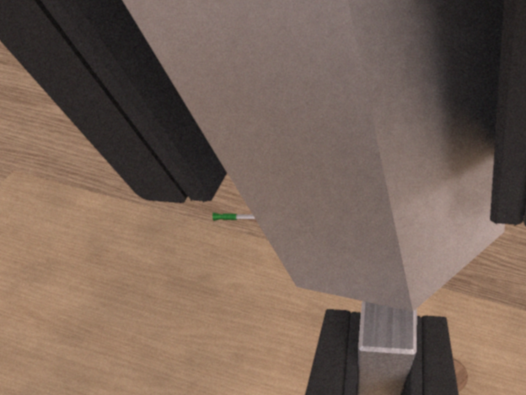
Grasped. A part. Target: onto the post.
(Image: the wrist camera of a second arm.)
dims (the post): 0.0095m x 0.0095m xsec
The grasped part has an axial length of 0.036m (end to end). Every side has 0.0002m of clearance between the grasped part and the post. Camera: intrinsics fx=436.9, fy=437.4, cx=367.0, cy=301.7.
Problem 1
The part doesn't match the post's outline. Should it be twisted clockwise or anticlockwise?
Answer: clockwise
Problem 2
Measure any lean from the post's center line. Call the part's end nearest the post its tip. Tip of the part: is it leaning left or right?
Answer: Right.
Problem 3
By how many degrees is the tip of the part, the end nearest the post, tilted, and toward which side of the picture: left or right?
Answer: 13.1° to the right
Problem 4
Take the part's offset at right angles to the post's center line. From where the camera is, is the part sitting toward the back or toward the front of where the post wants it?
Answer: front
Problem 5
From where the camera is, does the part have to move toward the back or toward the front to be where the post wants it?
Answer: back
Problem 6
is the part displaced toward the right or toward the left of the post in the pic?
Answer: toward the left
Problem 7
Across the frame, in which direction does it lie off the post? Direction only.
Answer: left
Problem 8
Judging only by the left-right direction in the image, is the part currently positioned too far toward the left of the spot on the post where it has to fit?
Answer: Yes
